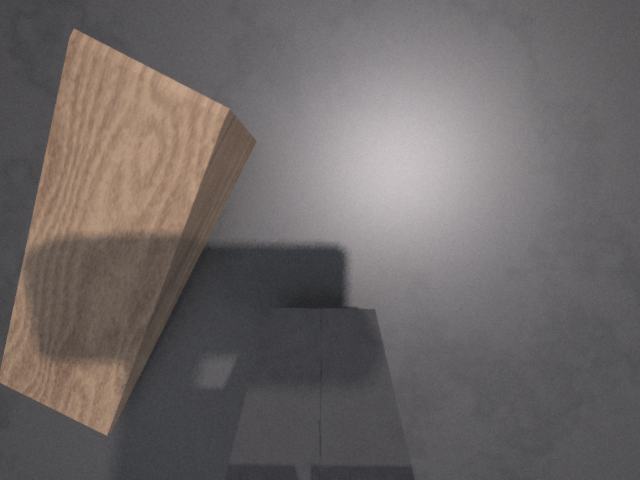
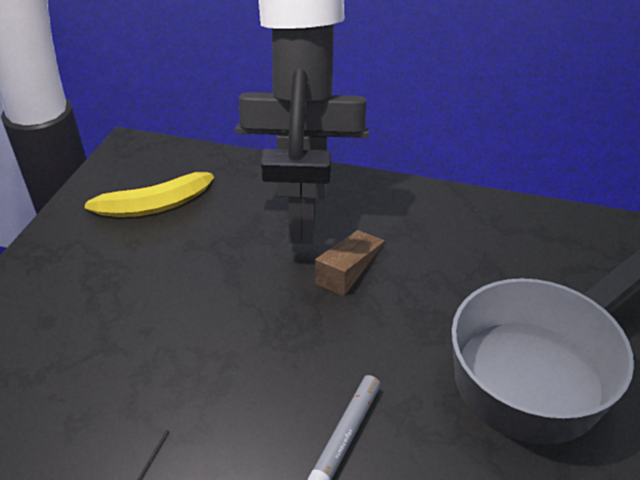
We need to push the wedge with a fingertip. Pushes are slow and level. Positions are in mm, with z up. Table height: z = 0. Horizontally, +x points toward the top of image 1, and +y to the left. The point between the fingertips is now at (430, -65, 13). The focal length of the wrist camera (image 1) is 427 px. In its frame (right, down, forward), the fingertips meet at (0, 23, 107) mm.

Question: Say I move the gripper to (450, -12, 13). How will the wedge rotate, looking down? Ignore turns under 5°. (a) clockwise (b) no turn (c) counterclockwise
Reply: a

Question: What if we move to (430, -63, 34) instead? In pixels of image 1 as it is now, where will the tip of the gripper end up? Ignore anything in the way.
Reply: (310, 357)

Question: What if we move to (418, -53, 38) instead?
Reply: (260, 429)
